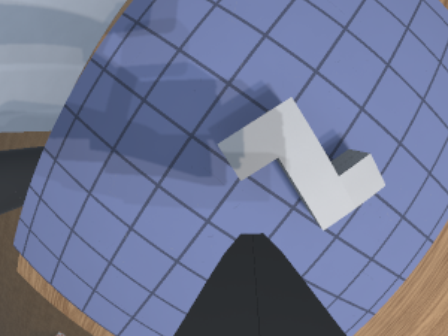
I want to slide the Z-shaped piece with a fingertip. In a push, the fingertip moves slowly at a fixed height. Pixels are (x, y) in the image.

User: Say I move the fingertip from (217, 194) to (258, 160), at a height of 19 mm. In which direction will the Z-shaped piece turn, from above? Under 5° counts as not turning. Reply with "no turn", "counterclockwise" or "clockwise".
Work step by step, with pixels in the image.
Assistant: In the image, it goes mostly right.
The center of mass is at (302, 163).
The push's line passes above the center of mass.
Pushing right, above the center of mass, turns it clockwise.
Answer: clockwise
